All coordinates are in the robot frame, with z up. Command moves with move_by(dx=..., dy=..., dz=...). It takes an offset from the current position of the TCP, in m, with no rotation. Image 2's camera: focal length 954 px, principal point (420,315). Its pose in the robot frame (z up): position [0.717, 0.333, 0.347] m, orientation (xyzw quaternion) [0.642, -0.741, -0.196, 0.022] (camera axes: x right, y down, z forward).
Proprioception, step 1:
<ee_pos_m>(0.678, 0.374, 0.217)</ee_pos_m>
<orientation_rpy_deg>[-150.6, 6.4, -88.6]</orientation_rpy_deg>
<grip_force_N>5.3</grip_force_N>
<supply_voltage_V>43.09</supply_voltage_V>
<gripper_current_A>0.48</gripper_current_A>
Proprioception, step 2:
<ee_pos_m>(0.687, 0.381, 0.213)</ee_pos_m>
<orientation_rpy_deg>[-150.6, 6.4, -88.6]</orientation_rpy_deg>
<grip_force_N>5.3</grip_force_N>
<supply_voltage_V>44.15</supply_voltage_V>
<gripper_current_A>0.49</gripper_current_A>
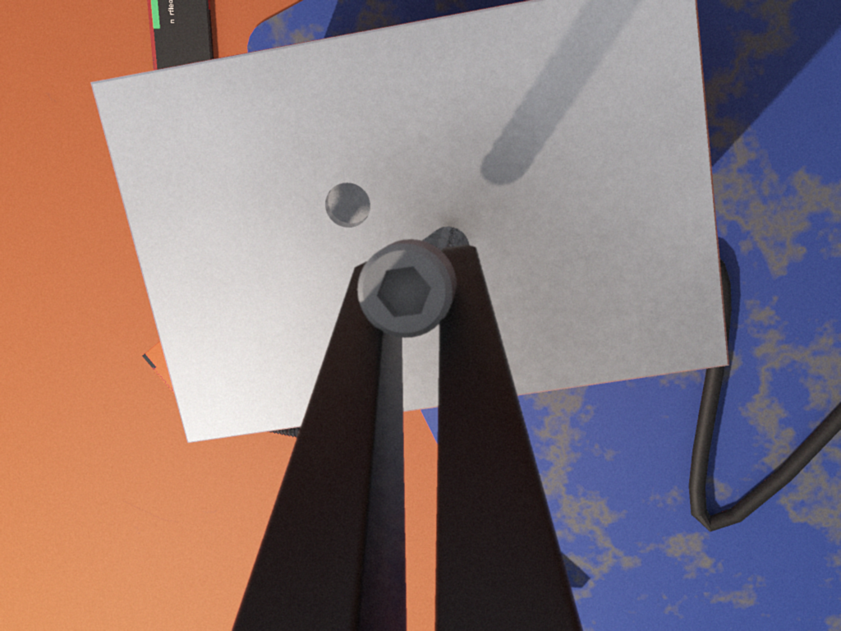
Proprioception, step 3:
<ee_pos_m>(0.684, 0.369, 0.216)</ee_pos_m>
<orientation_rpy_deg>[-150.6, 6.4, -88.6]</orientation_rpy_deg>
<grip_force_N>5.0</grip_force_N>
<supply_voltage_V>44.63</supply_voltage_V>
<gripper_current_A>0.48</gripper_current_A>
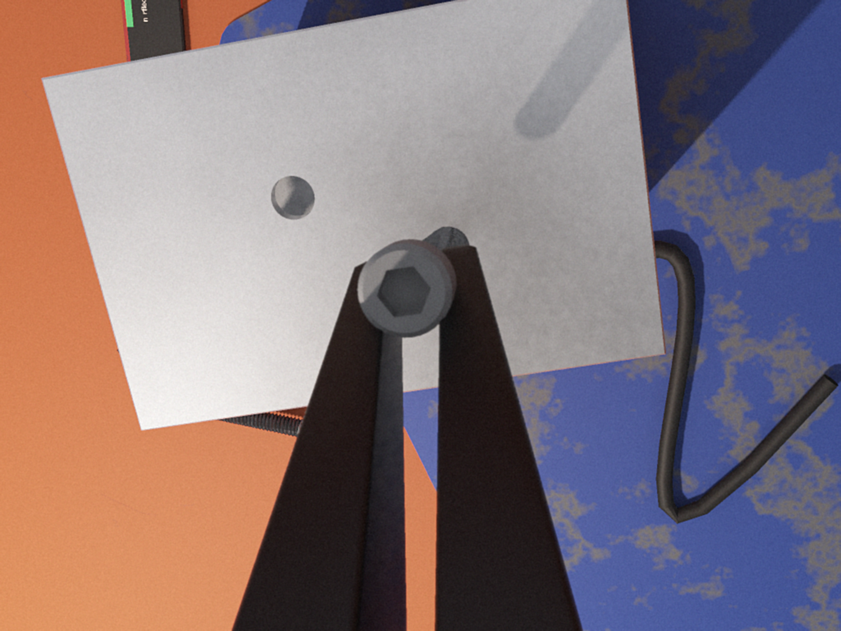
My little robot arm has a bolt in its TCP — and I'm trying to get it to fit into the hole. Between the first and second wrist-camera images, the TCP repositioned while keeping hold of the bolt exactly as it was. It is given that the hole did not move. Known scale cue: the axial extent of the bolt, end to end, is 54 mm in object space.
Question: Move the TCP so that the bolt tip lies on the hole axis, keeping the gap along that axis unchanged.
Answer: move_by(dx=0.012, dy=0.029, dz=0.005)
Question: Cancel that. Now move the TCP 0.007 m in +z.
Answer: move_by(dx=0.000, dy=0.000, dz=0.007)
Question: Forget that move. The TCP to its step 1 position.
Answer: move_by(dx=-0.006, dy=0.005, dz=0.001)
